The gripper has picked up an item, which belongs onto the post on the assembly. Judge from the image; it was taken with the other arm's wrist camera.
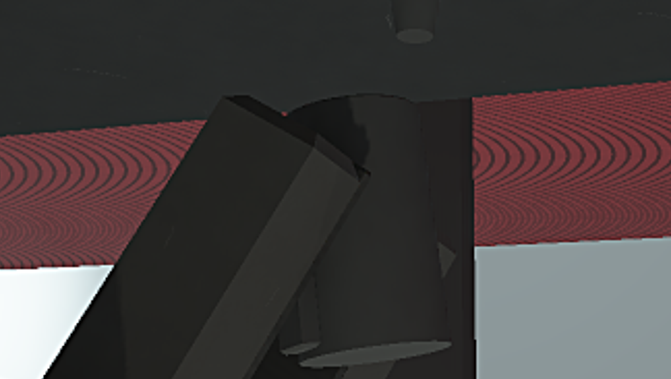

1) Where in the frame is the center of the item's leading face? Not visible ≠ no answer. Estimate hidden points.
[349, 117]

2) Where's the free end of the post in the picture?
[415, 36]

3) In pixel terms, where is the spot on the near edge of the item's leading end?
[347, 94]

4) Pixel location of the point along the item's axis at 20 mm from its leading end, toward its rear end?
[365, 263]

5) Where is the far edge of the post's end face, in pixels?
[414, 43]

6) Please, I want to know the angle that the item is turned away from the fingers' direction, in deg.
39

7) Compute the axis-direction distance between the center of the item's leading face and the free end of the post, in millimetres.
6.3

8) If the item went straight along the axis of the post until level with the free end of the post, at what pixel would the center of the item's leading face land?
[350, 74]

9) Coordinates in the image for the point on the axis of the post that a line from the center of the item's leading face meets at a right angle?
[414, 82]

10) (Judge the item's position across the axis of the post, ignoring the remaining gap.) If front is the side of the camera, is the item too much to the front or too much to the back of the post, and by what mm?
Too much to the back, 14.1 mm.

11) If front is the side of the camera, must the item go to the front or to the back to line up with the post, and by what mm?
To the front, 14.1 mm.

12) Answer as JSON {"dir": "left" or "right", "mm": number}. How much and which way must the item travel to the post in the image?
{"dir": "right", "mm": 8.4}

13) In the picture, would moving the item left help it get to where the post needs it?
No

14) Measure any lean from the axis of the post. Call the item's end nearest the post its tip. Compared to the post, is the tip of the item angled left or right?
Left.

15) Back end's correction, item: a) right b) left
b

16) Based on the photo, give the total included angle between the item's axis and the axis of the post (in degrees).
8
